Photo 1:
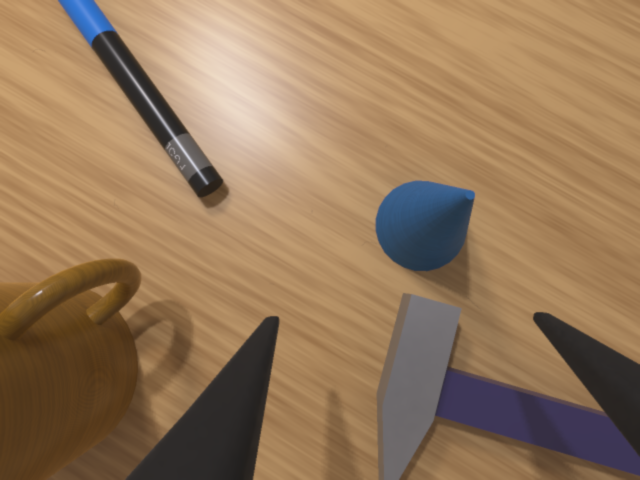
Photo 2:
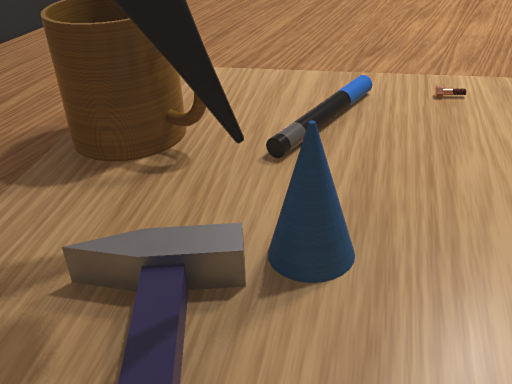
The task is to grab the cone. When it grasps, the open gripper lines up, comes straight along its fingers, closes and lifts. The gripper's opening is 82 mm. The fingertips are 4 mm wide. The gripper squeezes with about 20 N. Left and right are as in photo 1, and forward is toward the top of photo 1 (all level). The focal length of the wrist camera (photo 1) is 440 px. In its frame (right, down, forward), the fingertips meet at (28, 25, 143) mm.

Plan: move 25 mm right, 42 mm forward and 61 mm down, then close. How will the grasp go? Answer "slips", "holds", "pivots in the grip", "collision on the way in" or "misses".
holds
